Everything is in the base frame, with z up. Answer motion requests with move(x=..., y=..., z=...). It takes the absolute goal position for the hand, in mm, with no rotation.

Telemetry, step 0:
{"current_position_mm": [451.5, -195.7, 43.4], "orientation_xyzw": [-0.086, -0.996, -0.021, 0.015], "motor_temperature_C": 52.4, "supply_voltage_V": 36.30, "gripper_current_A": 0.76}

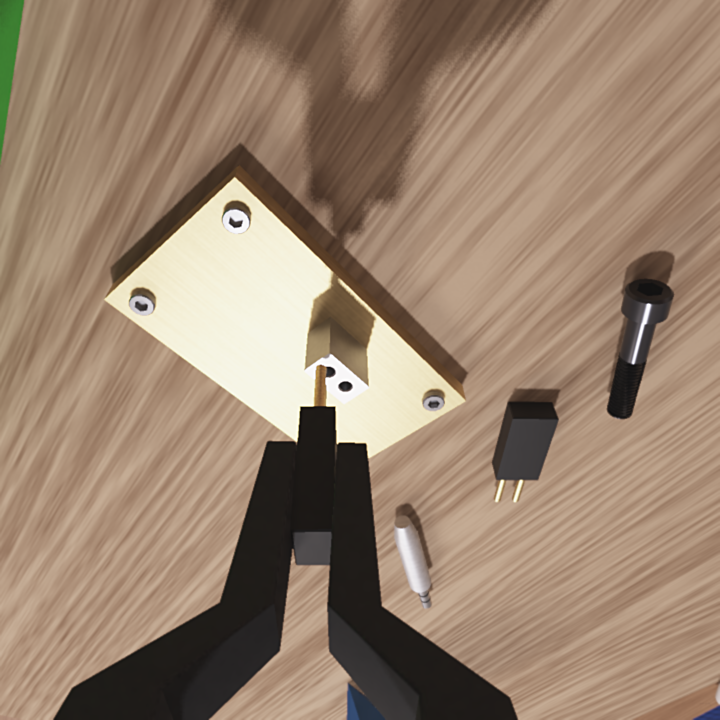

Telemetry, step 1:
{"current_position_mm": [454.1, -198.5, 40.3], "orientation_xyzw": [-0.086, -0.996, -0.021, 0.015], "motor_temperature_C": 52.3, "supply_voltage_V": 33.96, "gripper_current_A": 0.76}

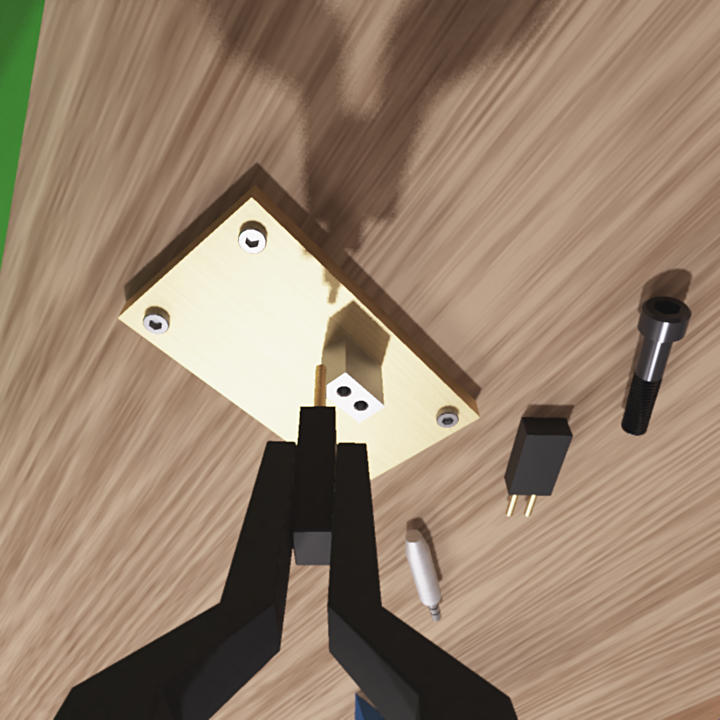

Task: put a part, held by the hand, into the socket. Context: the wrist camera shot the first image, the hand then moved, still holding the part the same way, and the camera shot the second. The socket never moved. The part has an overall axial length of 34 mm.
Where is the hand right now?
[454.1, -198.5, 40.3]
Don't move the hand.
move(x=454.1, y=-198.5, z=40.3)
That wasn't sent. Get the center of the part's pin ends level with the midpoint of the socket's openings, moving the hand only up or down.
move(x=454.1, y=-198.5, z=38.2)
